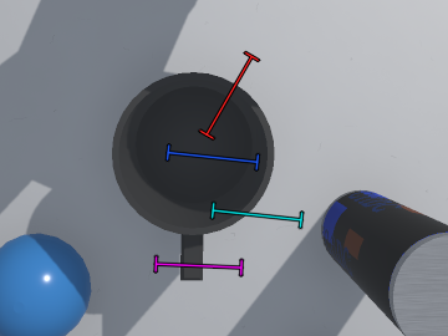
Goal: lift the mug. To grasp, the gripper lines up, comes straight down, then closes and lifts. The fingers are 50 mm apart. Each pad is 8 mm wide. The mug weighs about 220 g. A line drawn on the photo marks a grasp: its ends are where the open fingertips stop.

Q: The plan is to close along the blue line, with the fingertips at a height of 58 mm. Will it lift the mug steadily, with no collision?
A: No.
